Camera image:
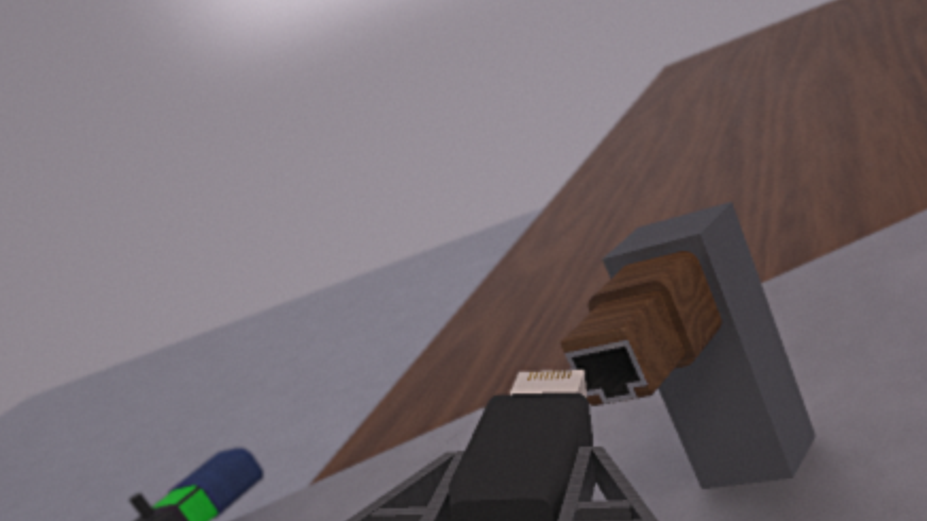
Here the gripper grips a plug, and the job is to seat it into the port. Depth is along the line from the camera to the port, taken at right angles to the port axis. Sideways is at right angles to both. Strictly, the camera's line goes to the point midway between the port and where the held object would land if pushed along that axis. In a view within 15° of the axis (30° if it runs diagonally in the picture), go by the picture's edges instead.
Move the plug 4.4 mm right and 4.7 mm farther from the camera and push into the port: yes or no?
No. That move goes the wrong way. Swing the plug's rear end 10.5° left and 19.0° farther from the camera, pivoting on its tip. Twist it 18.3° counterclockwise, as seen from its rear end. Shift the plug 4.4 mm right and 4.7 mm closer to the camera. Then slide it straight in.
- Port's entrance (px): (605, 368)
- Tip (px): (554, 387)
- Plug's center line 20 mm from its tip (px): (536, 436)
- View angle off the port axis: 39.6°
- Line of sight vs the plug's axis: 25.1°
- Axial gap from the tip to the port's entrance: 8.3 mm
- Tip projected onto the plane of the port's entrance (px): (575, 366)
